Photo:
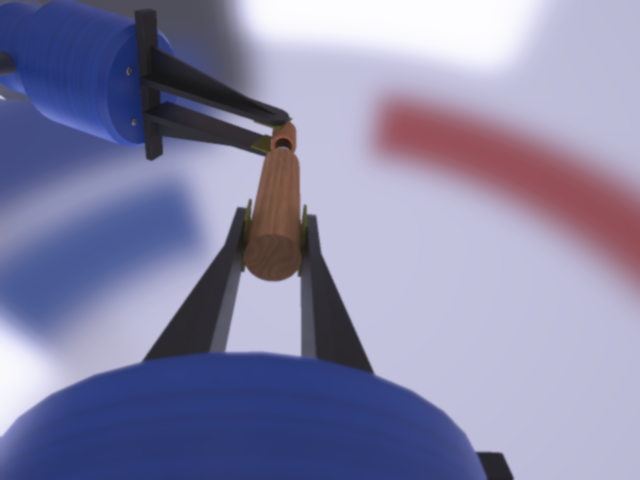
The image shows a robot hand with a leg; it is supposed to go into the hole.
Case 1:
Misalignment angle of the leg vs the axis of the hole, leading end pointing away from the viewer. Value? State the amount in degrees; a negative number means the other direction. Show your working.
Leading end at [282, 154]
50 mm back along its center line: [279, 186]
If it were straight, that would be at [279, 197]
The difference has a component of 10.3 px toward the viewer
At about 1.7 px/mm, that's 10.3 / 1.7 = 6.1 mm
Its rear end leans asin(6.1 / 50) = 7° that way, so its leading end points away from the viewer
Answer: 7

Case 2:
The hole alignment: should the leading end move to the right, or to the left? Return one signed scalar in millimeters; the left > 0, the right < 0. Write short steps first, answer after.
Leading end at [282, 154], hole at [283, 146]
Gap along the axis ≈ 11.4 mm
Pushed straight in, it lands at [283, 146]
Its miss has a component of 0.3 px to the left
Scale that way ≈ 1.59 px/mm
Offset = 0.3 / 1.59 = 0.2 mm
Answer: -0.2
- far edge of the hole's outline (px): [282, 154]
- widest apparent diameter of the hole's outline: 17 px
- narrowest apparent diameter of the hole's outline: 16 px
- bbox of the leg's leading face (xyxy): [274, 146, 290, 161]
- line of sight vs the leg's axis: 19°
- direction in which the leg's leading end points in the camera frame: [-0.05, -0.51, 0.86]
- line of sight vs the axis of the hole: 25°
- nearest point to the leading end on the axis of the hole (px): [282, 154]
